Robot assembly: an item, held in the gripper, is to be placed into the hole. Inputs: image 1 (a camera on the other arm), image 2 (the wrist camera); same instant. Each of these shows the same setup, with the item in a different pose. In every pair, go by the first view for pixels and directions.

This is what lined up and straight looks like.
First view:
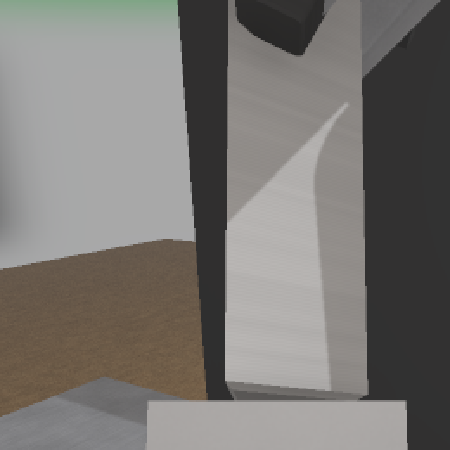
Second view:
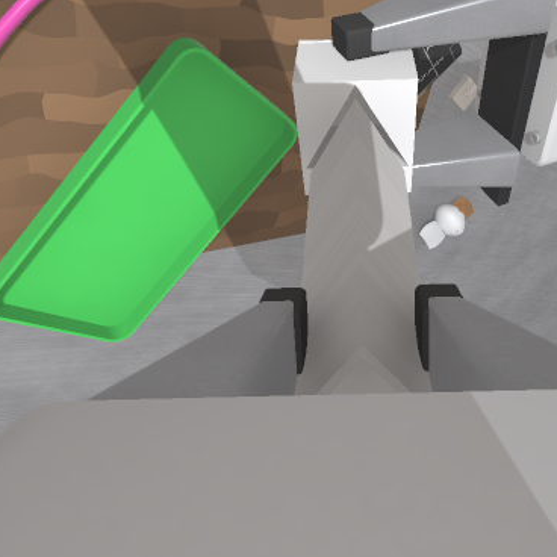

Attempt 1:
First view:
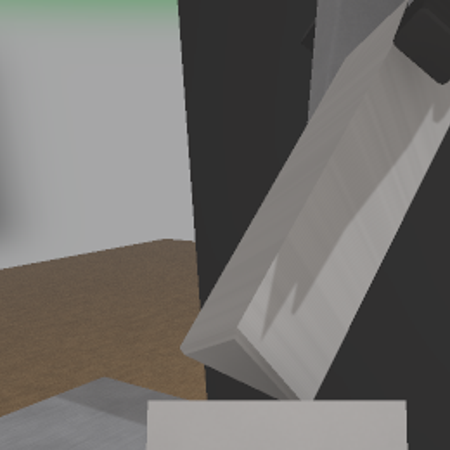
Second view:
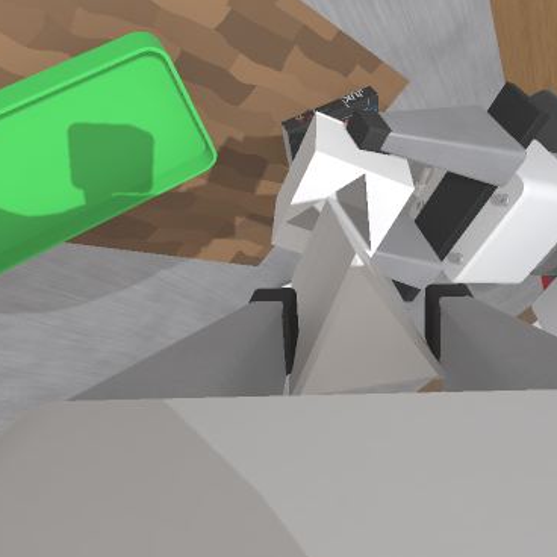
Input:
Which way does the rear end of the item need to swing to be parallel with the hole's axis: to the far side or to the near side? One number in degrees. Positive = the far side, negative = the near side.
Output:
-8

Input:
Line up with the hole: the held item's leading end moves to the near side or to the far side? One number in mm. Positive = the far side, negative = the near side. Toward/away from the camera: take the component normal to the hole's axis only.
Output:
0

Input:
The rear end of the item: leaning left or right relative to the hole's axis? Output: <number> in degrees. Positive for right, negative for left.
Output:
26
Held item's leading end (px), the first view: [238, 368]
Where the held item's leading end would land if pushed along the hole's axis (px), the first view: [238, 414]

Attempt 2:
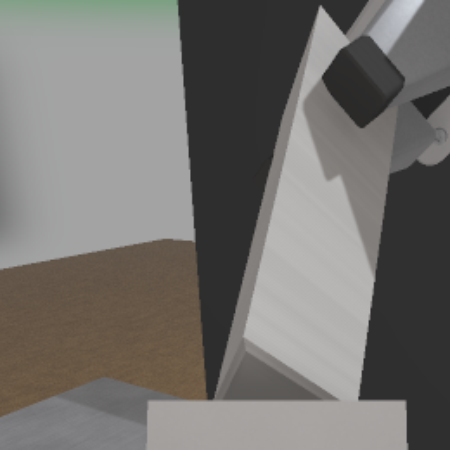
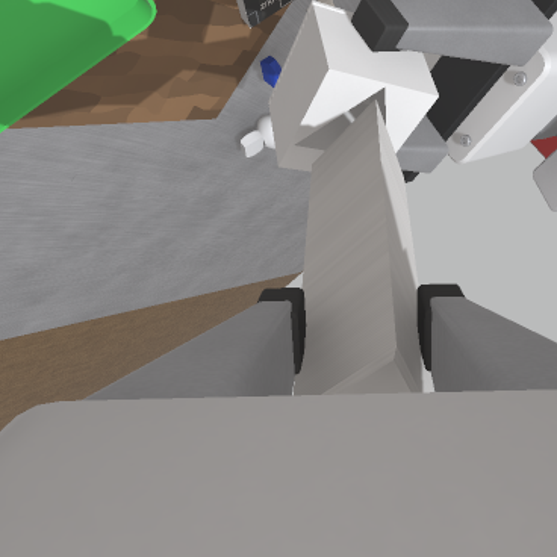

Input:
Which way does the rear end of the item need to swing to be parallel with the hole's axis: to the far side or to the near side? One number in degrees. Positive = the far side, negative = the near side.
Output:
-16

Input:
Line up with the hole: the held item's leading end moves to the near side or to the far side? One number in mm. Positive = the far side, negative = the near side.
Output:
3

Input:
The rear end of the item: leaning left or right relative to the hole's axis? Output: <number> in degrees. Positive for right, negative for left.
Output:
10
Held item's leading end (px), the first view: [269, 392]
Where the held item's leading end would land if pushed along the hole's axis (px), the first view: [269, 412]

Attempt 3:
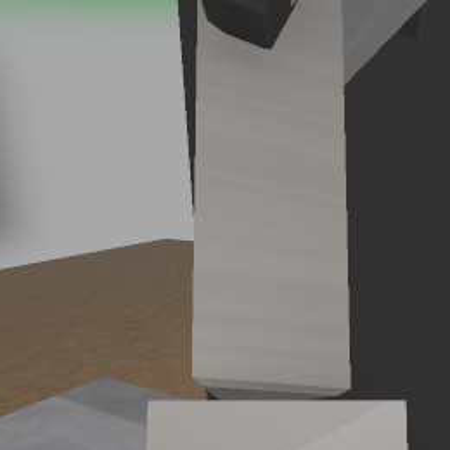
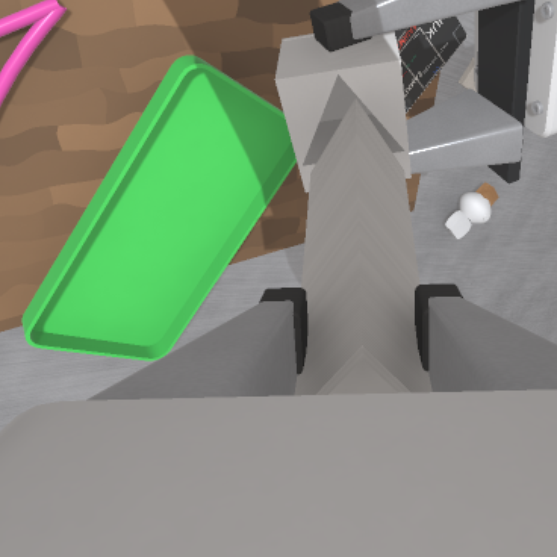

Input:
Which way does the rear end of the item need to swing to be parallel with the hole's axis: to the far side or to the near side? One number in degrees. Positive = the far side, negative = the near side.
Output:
-1

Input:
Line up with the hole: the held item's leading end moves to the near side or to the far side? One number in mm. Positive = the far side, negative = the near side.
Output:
2

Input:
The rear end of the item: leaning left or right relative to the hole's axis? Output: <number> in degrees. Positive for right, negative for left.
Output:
0
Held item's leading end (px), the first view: [257, 397]
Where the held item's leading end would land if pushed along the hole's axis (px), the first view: [257, 412]
